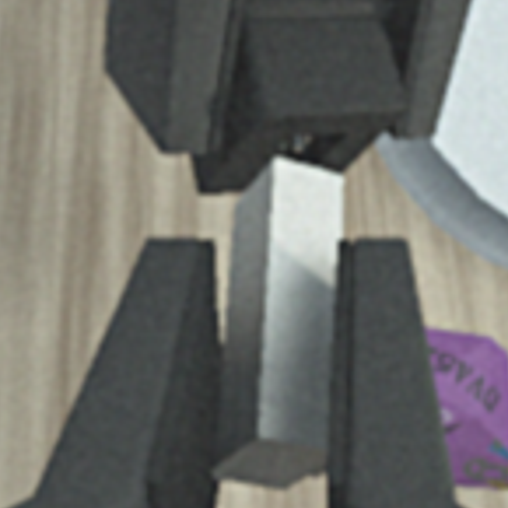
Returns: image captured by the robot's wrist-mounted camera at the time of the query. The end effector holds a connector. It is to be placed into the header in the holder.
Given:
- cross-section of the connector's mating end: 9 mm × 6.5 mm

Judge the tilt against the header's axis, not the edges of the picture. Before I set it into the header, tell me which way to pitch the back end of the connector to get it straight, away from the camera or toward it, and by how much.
Away from the camera by 12°
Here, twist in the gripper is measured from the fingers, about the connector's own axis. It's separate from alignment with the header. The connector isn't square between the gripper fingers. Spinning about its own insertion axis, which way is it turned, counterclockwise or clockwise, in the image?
clockwise
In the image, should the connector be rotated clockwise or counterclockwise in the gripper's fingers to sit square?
counterclockwise
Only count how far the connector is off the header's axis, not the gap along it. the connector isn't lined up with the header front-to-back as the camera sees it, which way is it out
forward, toward the camera
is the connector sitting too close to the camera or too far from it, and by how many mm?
too close to the camera, 10.7 mm
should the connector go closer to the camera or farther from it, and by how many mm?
farther from the camera, 10.7 mm
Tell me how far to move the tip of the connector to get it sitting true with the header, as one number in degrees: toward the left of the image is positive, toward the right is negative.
15°
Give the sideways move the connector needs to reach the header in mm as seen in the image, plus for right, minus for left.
+2.0 mm
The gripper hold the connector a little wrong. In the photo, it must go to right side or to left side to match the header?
Right side
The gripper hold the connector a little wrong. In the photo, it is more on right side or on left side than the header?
Left side
